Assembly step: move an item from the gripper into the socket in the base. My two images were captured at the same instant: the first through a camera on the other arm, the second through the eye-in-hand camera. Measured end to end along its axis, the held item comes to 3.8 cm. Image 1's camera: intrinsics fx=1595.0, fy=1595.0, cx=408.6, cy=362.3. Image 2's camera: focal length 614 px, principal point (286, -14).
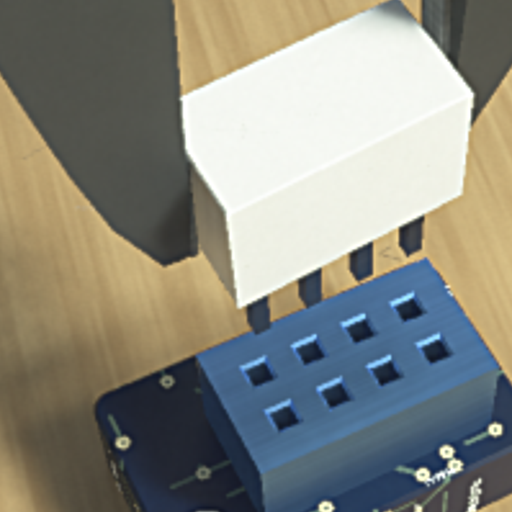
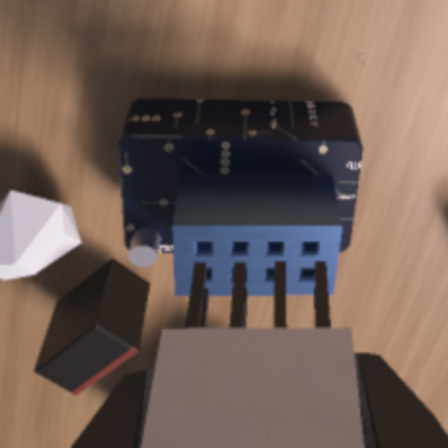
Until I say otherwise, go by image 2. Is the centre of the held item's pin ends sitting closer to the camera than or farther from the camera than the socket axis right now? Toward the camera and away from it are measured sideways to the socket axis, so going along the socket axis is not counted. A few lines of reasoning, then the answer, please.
Image 2: leading end at (260, 278), socket at (256, 261)
Image 1: leading end at (321, 263), socket at (347, 360)
Let g be the gap along the axis, d the offset away from image 2's camera, and s the offset to the right in image 2
s ≈ 0.9 mm
In image 2 it looks 3.1 mm out along the axis: 0.74 g + 0.67 d = 3.1
In image 1 it looks 13.4 mm out along the axis: 0.52 g - 0.74 d + 0.43 s = 13.4
Solving: g = 12.3 mm, d = -8.9 mm
So: closer
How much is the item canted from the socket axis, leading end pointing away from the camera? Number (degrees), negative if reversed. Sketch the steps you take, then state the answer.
Leading end at (260, 278)
30 mm back along its center line: (255, 444)
If it were straight, that would be at (264, 435)
The difference has a component of 9.1 px farther from the camera
At about 3.89 px/mm, that's 9.1 / 3.89 = 2.3 mm
Its rear end leans asin(2.3 / 30) = 4° that way, so its leading end points closer to the camera
So: -4
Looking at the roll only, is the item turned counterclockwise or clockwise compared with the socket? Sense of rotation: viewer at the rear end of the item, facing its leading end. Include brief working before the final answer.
Across its leading end, its midline runs from (196, 278) to (325, 278)
Matched to the socket, that would run from (196, 276) to (325, 280)
So it's rolled about 4° counterclockwise
So: counterclockwise
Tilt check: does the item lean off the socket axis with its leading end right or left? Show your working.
Leading end at (260, 278)
30 mm back along its center line: (255, 444)
If it were straight, that would be at (264, 435)
The difference has a component of 9.1 px left
At about 6.26 px/mm, that's 9.1 / 6.26 = 1.5 mm
Its rear end leans asin(1.5 / 30) = 3° that way, so its leading end points right
So: right
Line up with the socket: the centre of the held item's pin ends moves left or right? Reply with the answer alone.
left
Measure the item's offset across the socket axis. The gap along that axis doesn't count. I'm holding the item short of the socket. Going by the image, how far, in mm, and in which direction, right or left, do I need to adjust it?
0.9 mm, left
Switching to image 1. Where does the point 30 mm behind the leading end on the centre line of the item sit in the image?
(316, 140)
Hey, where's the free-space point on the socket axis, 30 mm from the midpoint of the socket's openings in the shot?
(347, 236)
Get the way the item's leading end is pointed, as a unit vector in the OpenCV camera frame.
[-0.03, 0.44, 0.90]
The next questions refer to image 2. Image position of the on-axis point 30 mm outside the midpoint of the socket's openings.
(258, 394)
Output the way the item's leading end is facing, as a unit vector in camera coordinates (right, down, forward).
[-0.01, -0.47, 0.88]
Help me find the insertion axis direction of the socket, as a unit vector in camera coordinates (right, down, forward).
[-0.05, -0.40, 0.92]
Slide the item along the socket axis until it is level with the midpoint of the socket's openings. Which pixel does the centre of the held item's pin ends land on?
(260, 232)
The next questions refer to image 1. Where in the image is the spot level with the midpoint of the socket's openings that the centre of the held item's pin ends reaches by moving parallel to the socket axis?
(322, 313)
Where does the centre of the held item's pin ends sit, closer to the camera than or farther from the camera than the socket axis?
farther
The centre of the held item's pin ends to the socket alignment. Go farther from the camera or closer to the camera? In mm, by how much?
closer, 8.2 mm
